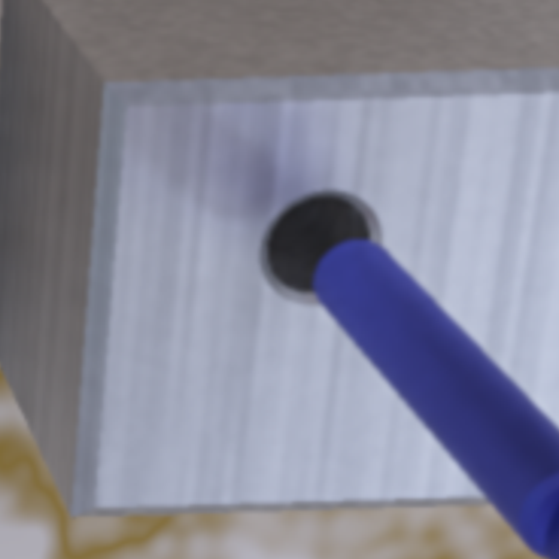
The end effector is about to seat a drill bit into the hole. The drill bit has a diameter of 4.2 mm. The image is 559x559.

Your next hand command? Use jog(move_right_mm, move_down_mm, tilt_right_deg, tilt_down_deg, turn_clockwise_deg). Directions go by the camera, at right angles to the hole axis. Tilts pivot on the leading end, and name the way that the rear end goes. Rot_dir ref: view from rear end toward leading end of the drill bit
jog(-0.4, 0.0, 0, 1, 0)
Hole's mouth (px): [321, 248]
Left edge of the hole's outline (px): [269, 248]
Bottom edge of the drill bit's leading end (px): [347, 306]
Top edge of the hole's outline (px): [328, 198]
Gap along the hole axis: 4.1 mm
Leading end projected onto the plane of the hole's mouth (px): [329, 248]
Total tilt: 1°
